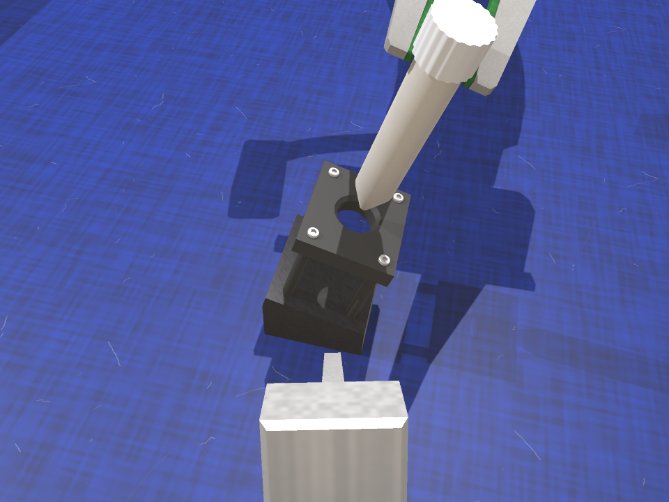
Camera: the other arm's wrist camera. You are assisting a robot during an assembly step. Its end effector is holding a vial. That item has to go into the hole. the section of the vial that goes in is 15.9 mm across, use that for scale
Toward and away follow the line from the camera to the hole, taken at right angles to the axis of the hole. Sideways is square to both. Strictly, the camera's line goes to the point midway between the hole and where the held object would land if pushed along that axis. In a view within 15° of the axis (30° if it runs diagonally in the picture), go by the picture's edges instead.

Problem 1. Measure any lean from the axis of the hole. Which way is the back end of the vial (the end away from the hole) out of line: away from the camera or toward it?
Toward it
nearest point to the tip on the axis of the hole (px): (362, 205)
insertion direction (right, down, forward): [-0.29, 0.58, 0.76]
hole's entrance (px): (357, 213)
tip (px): (364, 206)
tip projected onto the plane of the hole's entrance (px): (359, 214)
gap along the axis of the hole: 5.5 mm
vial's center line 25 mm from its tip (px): (383, 170)
